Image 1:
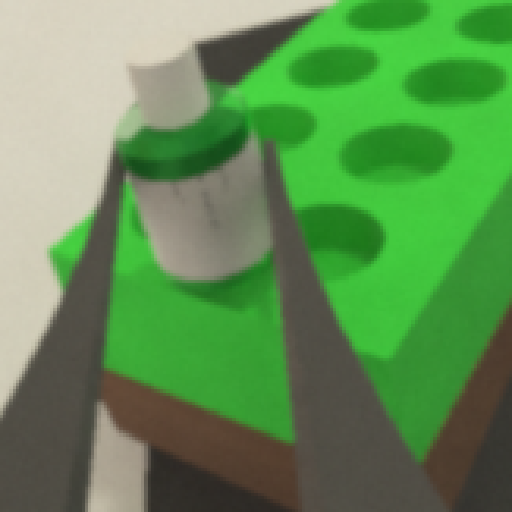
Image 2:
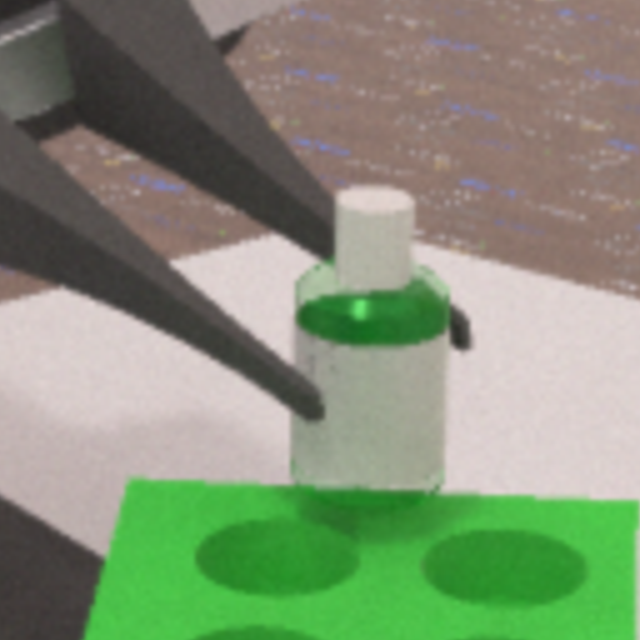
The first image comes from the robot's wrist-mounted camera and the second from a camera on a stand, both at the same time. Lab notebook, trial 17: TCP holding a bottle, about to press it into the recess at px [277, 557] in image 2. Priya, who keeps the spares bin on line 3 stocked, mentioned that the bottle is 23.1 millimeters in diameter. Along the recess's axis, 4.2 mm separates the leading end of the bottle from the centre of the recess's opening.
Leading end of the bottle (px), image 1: [222, 256]
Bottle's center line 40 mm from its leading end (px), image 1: [165, 72]
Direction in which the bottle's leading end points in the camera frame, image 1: [0.25, 0.83, 0.49]
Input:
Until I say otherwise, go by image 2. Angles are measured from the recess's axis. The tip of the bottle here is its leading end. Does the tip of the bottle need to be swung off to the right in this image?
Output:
Yes.
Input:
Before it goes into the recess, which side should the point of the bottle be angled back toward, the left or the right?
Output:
It should be angled back toward the right.
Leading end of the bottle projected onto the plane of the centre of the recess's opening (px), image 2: [366, 512]
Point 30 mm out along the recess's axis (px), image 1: [298, 105]
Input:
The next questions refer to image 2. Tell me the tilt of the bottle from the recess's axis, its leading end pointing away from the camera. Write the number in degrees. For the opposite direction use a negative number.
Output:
-3.5
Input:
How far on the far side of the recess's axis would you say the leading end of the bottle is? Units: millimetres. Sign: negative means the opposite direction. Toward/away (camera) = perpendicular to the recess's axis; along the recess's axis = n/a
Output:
+14.3
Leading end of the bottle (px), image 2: [366, 487]
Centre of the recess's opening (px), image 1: [321, 241]
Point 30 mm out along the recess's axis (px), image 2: [277, 365]
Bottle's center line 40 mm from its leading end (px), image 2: [374, 229]
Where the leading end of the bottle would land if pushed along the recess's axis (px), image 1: [226, 274]
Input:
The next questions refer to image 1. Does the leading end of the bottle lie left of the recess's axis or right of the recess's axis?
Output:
Left
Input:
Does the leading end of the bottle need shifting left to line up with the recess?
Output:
No
